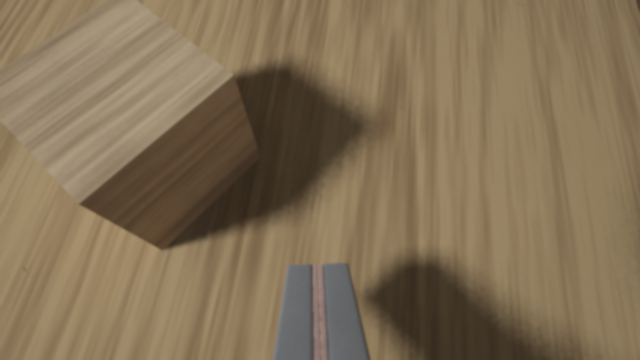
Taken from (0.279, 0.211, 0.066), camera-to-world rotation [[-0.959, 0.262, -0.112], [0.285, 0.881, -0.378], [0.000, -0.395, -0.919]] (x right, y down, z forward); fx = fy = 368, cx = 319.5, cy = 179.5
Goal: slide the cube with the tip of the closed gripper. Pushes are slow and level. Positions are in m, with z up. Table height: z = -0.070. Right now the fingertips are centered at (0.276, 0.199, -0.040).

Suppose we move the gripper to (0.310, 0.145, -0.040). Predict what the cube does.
It slides along with almost no turn.

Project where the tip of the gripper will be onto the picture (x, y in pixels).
(171, 155)

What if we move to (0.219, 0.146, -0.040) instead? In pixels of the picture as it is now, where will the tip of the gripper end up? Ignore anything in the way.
(432, 92)

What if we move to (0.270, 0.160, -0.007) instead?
(297, 103)

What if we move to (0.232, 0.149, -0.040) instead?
(400, 105)
